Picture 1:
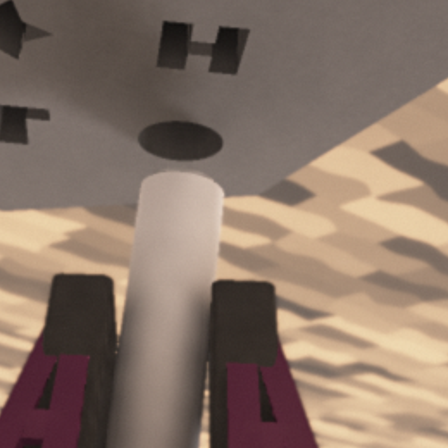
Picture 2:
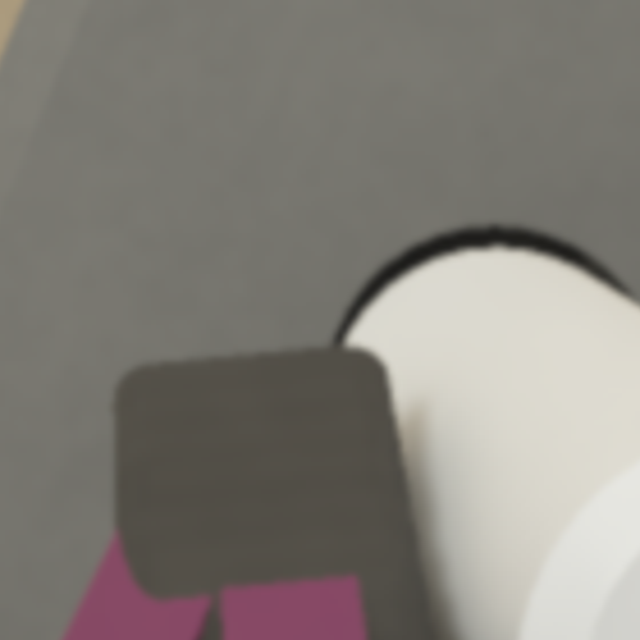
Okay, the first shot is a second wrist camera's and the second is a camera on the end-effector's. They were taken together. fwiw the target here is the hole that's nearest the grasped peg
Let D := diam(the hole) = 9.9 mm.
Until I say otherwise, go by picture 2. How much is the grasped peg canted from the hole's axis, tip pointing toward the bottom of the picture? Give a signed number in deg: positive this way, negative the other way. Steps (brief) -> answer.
Tip at (491, 417)
10 mm back along its center line: (555, 478)
If it were straight, that would be at (532, 473)
The difference has a component of 5.6 px toward the bottom of the picture
At about 41.39 px/mm, that's 5.6 / 41.39 = 0.1 mm
Its rear end leans asin(0.1 / 10) = 1° that way, so its tip points toward the top of the picture
=> -1
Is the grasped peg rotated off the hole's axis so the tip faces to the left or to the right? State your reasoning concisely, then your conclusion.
Tip at (491, 417)
10 mm back along its center line: (555, 478)
If it were straight, that would be at (532, 473)
The difference has a component of 22.8 px to the right
At about 40.88 px/mm, that's 22.8 / 40.88 = 0.6 mm
Its rear end leans asin(0.6 / 10) = 3° that way, so its tip points to the left
=> left
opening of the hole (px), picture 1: (180, 141)
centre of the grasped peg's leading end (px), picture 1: (183, 182)
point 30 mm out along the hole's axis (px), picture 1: (163, 408)
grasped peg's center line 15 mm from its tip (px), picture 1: (167, 310)
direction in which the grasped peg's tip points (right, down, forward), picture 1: [0.15, -0.86, 0.49]
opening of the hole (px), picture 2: (495, 399)
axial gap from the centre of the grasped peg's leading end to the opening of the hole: 5.1 mm
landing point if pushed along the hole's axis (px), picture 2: (473, 393)
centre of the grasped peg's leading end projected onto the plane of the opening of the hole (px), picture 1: (185, 142)
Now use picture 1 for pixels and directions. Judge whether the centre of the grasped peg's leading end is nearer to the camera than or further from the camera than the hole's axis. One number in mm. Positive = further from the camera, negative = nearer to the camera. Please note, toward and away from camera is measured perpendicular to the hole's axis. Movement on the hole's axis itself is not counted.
+0.2
